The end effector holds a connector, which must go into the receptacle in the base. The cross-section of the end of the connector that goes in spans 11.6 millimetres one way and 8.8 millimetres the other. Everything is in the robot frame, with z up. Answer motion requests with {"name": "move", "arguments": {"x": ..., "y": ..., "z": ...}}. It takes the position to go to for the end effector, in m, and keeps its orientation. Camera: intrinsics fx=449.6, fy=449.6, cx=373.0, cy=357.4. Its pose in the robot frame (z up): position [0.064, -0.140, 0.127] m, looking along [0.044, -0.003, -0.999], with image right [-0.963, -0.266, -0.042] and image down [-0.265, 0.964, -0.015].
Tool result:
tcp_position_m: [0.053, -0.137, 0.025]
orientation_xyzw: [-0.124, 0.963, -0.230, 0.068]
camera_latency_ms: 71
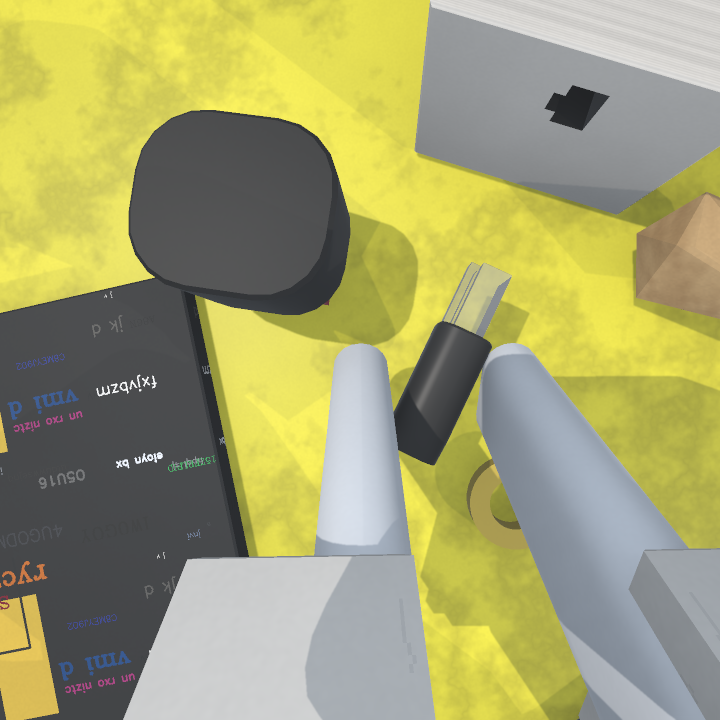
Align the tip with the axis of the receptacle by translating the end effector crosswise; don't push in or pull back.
{"name": "move", "arguments": {"x": 0.050, "y": -0.137, "z": 0.039}}

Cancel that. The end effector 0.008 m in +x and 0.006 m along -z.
{"name": "move", "arguments": {"x": 0.061, "y": -0.137, "z": 0.019}}
